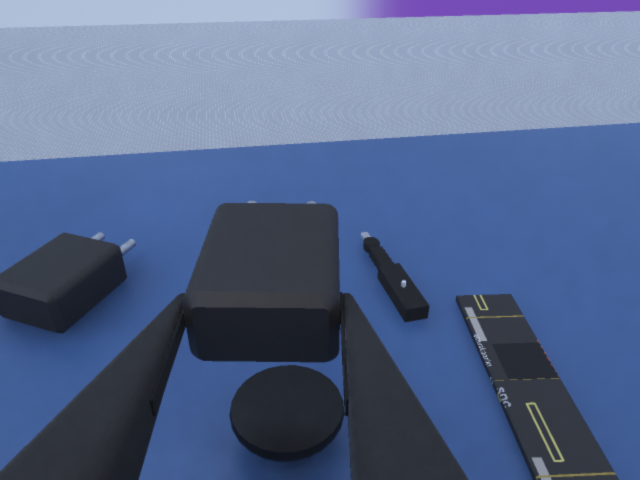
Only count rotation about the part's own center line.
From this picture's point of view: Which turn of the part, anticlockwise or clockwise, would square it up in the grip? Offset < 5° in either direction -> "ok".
ok
